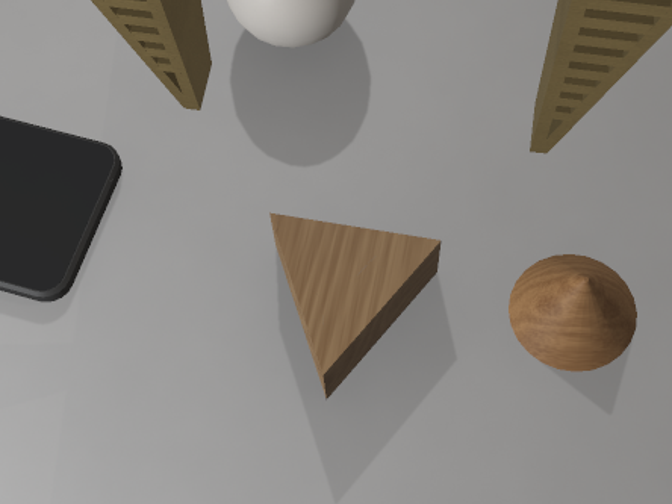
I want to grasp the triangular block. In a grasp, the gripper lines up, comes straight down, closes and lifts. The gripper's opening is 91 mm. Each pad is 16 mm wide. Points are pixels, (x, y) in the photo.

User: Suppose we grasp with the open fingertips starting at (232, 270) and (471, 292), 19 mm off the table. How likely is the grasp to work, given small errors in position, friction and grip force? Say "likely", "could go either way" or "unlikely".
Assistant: could go either way
